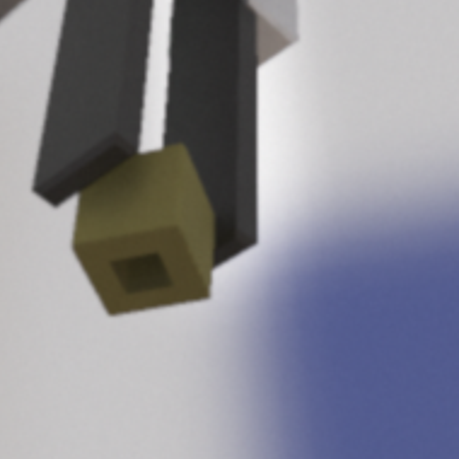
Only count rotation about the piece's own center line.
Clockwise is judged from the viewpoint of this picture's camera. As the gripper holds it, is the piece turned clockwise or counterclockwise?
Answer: Clockwise
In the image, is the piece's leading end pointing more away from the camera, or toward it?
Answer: Toward
